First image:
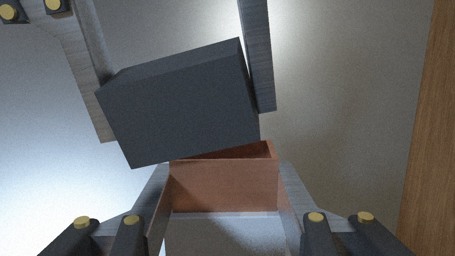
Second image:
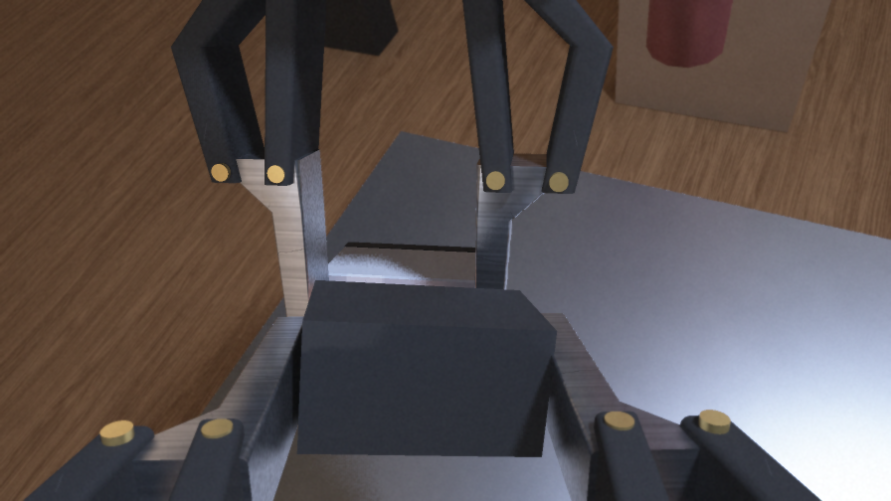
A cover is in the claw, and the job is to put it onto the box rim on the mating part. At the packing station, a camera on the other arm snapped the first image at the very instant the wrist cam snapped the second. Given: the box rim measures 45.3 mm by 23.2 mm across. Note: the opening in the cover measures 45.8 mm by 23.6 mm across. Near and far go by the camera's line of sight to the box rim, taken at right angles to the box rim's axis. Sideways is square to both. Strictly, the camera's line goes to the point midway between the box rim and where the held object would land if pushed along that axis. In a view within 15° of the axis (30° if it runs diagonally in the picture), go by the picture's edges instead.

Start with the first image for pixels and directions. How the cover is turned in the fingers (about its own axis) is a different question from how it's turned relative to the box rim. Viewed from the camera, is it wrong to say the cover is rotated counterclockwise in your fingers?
Yes

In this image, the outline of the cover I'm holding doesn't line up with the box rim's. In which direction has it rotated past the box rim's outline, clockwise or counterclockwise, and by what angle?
Clockwise, 5°.

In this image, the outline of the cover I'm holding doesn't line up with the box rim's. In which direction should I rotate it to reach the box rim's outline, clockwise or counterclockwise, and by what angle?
Counterclockwise, 5°.

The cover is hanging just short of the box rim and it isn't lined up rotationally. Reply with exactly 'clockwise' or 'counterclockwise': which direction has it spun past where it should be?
clockwise

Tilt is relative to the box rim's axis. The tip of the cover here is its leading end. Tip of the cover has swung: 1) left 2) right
2

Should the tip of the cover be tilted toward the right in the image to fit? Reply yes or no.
no

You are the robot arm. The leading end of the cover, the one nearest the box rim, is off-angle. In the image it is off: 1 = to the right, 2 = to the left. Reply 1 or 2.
1

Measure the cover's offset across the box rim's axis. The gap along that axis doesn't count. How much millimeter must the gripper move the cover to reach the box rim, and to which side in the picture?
10.4 mm to the right

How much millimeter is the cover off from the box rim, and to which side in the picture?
10.4 mm to the left

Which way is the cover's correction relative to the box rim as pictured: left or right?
Right

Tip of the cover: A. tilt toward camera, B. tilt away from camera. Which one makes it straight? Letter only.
A

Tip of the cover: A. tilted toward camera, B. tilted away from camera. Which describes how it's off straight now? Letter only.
B

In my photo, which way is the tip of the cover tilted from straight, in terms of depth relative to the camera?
Away from the camera

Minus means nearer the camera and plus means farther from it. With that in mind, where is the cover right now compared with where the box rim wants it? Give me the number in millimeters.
-12.4 mm
